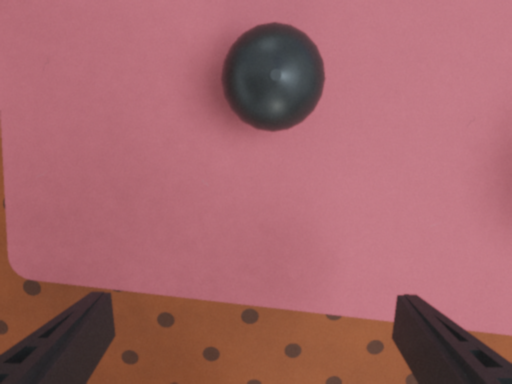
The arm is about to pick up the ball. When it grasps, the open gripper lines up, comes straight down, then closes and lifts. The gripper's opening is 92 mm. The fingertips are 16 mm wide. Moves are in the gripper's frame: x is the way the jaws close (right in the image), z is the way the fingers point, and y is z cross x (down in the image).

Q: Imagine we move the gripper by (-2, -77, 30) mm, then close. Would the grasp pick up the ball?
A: Yes
